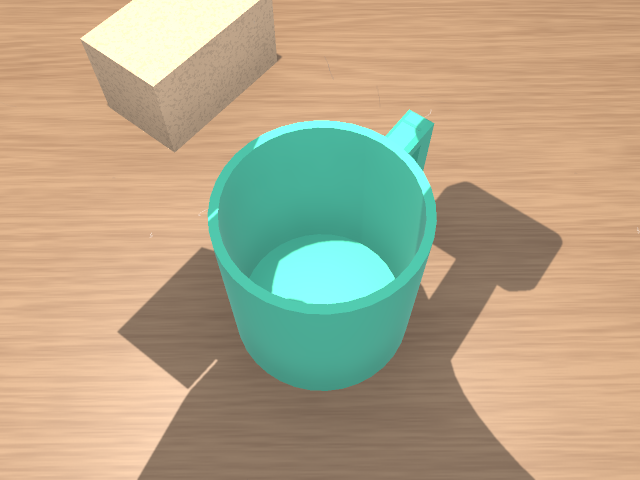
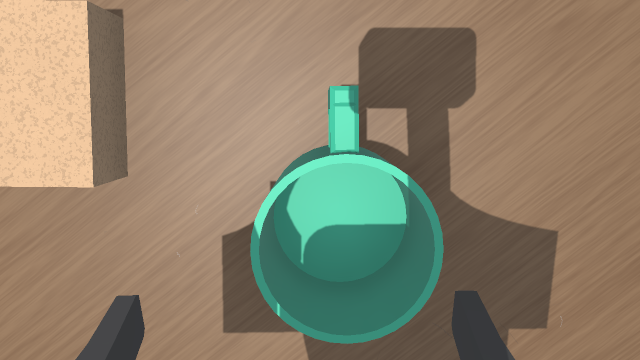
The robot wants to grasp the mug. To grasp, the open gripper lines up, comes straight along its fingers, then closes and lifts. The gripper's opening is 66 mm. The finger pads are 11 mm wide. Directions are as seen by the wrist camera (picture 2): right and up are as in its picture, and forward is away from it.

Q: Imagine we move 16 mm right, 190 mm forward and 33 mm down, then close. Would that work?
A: No.
